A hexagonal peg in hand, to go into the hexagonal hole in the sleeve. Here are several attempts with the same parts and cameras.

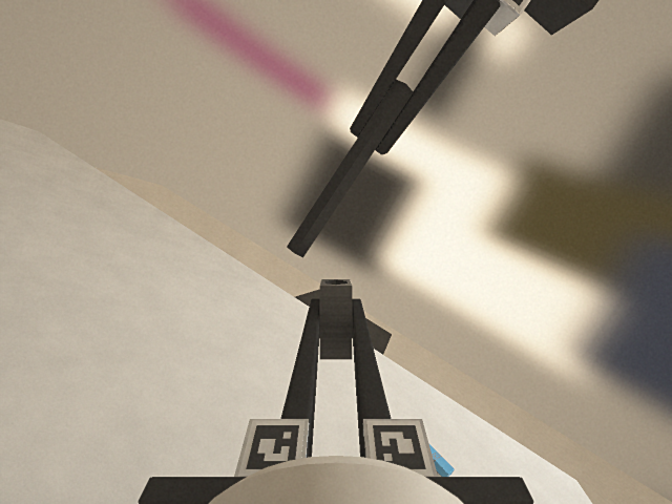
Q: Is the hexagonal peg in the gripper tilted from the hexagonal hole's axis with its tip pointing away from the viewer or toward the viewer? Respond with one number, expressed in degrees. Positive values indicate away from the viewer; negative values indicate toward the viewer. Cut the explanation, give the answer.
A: 7

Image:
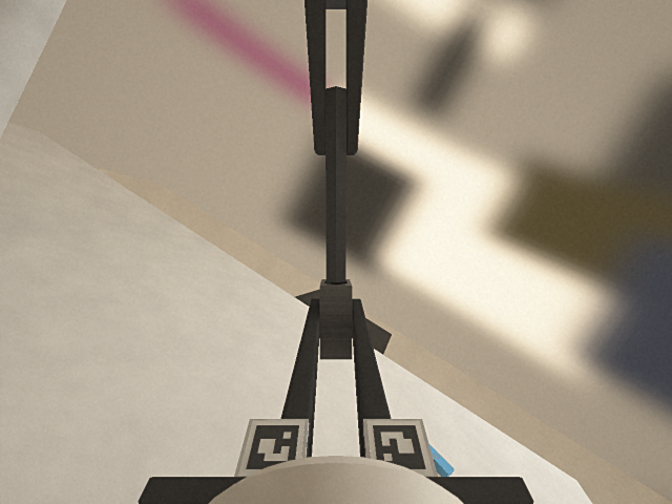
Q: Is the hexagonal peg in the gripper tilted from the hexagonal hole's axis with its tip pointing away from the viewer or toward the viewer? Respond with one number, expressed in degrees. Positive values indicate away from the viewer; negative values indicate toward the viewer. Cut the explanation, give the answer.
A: 0
